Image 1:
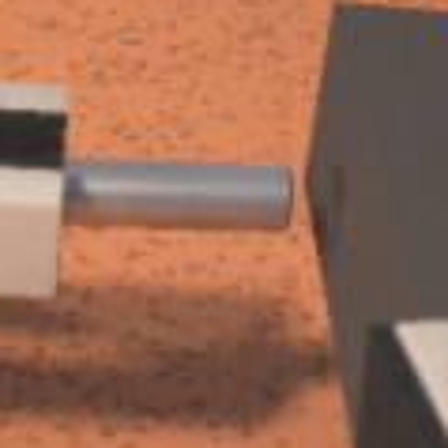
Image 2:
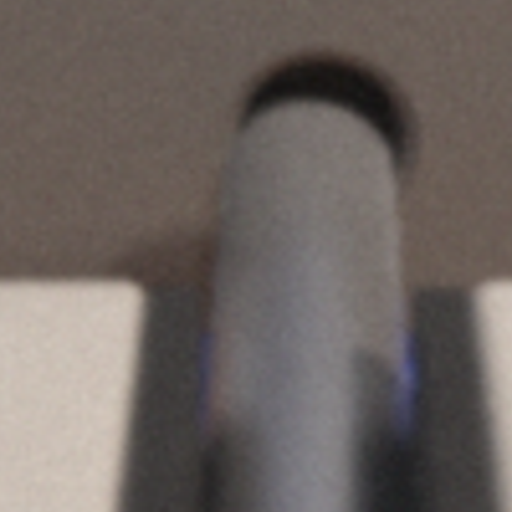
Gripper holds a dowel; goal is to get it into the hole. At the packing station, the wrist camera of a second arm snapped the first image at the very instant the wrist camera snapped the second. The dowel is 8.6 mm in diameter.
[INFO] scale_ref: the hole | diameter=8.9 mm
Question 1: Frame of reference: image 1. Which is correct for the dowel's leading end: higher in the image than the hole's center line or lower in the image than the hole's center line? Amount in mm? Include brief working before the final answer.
Leading end at (289, 198), hole at (335, 207)
Gap along the axis ≈ 5.9 mm
Pushed straight in, it lands at (334, 202)
Its miss has a component of 5.7 px up in the image
Scale that way ≈ 7.98 px/mm
Offset = 5.7 / 7.98 = 0.7 mm
So: 0.7 mm higher
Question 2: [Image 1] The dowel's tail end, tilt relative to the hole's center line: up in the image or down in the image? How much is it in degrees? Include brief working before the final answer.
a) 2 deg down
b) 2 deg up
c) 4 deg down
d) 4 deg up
Leading end at (289, 198)
20 mm back along its center line: (129, 193)
If it were straight, that would be at (129, 188)
The difference has a component of 5.2 px down in the image
At about 8.06 px/mm, that's 5.2 / 8.06 = 0.6 mm
Its tail end leans asin(0.6 / 20) = 2° that way, so its leading end points up in the image
So: a
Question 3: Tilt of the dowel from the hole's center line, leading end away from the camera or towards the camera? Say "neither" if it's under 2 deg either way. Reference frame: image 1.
neither
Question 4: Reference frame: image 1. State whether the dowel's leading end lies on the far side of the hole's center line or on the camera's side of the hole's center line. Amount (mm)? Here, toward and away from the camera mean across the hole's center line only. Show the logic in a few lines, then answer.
Image 1: leading end at (289, 198), hole at (335, 207)
Image 2: leading end at (307, 177), hole at (320, 143)
Let g be the gap along the axis, d the offset away from image 1's camera, and s the offset downward in image 1
s ≈ -0.7 mm
In image 1 it looks 5.8 mm out along the axis: 0.98 g + 0.2 d = 5.8
In image 2 it looks -0.7 mm across the axis (right is positive): -0.84 d + 0.54 s = -0.7
Solving: g = 5.8 mm, d = 0.4 mm
So: 0.4 mm to the far side
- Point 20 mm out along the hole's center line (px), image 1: (176, 197)
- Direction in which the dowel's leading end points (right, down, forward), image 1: [1.00, 0.03, -0.02]
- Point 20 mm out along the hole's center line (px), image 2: (322, 298)
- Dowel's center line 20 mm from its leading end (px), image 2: (307, 360)
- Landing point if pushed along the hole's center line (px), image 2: (307, 136)
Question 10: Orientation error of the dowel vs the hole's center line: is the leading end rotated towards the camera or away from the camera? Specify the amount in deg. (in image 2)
2 deg towards
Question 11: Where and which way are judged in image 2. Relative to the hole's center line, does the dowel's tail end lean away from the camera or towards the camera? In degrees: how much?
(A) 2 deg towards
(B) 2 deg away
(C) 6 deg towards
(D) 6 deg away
B
